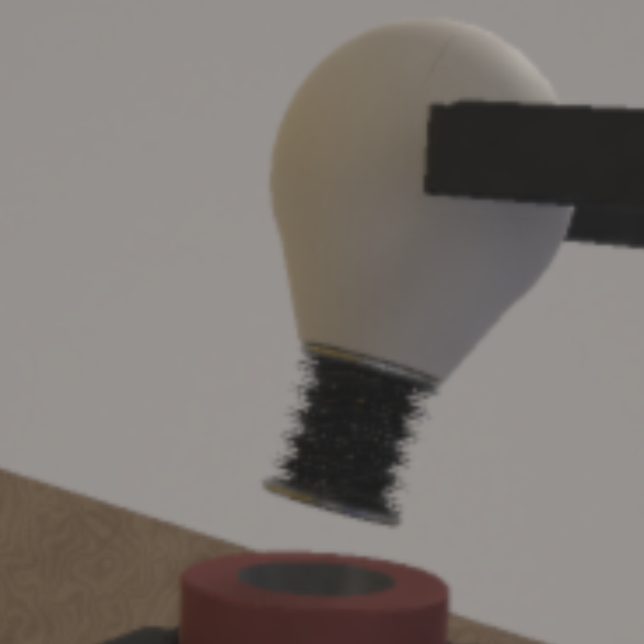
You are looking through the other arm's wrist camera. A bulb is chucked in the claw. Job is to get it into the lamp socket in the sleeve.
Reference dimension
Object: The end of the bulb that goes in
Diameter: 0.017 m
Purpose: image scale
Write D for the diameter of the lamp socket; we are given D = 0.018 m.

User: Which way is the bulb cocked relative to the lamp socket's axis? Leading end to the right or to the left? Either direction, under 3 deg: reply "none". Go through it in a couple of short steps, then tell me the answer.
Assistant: Leading end at (330, 507)
50 mm back along its center line: (454, 69)
If it were straight, that would be at (355, 40)
The difference has a component of 101.9 px to the right
At about 9.29 px/mm, that's 101.9 / 9.29 = 11.0 mm
Its back end leans asin(11.0 / 50) = 13° that way, so its leading end points to the left
So: Left
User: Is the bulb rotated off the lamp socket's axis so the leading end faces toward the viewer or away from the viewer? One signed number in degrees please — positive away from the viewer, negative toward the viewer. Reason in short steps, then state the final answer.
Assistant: If it were straight, the bulb would be seen about 81° from end-on
It's seen about 87° from end-on
Its back end leans 87 - 81 = 6° away from the viewer, so its leading end points toward the viewer
So: -6
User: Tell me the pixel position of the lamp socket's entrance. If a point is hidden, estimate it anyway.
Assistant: (316, 577)
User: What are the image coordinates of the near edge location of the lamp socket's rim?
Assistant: (314, 595)
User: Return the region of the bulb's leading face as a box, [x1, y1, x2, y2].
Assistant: [264, 488, 395, 526]
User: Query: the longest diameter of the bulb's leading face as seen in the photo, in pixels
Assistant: 136 px
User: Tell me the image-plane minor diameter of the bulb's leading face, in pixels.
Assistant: 8 px
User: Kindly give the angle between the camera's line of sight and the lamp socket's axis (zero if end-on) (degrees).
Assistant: 78 deg
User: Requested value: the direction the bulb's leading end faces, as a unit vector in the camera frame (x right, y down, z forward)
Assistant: [-0.27, 0.96, 0.08]
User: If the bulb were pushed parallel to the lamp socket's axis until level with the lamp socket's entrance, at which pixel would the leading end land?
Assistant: (327, 573)
